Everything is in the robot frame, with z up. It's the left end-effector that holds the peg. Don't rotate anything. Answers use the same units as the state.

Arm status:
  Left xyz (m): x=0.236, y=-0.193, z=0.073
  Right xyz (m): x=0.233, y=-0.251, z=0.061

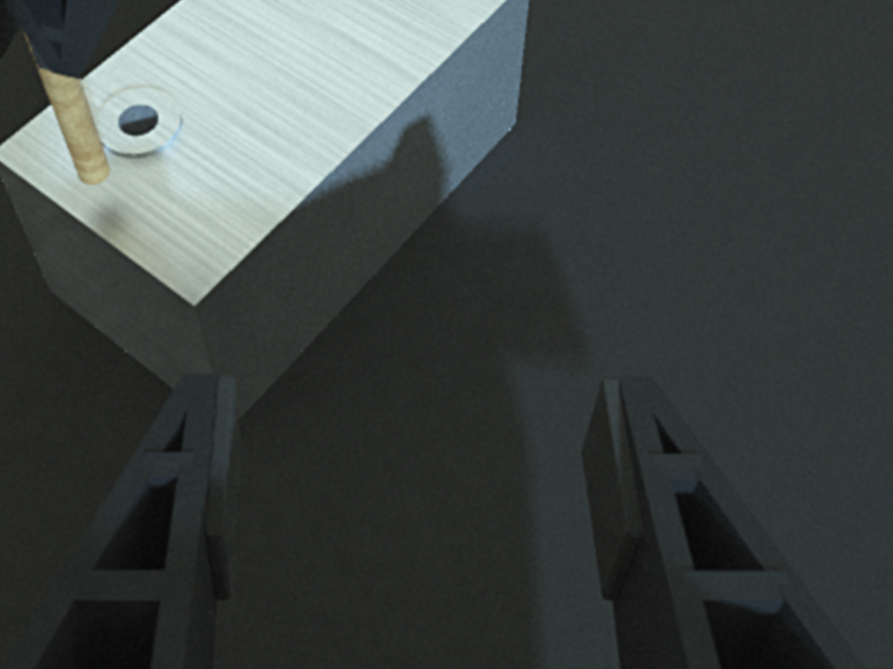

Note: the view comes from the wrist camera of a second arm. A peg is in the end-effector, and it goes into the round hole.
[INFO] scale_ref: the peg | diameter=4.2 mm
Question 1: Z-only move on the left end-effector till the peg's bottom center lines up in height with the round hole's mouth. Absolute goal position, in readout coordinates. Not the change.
x=0.236, y=-0.193, z=0.069
